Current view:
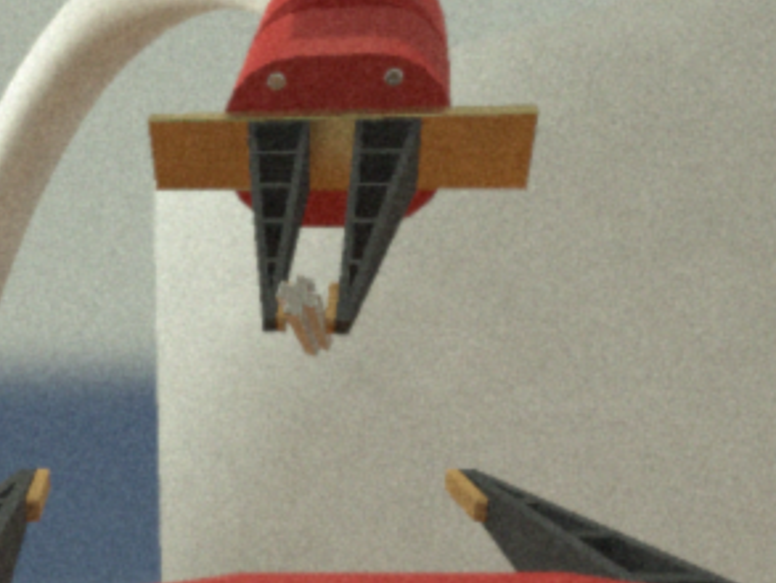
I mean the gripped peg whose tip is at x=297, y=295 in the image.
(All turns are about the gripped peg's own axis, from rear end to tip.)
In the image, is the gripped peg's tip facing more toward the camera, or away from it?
Toward
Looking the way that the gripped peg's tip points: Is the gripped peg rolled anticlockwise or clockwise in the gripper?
Anticlockwise
